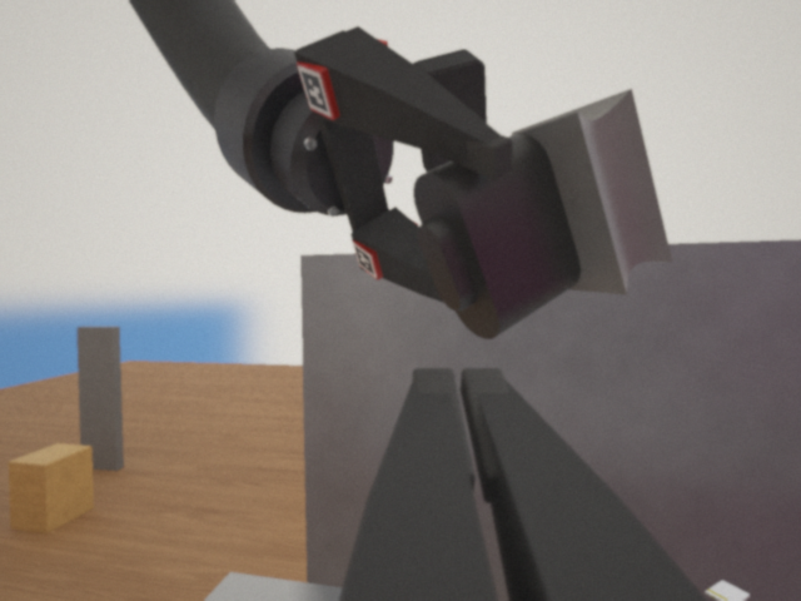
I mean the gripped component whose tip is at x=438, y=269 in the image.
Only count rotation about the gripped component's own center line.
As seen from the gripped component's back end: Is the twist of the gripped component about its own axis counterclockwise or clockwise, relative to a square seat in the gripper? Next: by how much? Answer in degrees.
clockwise, 31°
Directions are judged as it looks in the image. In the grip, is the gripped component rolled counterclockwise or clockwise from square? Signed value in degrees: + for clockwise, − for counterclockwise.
-31
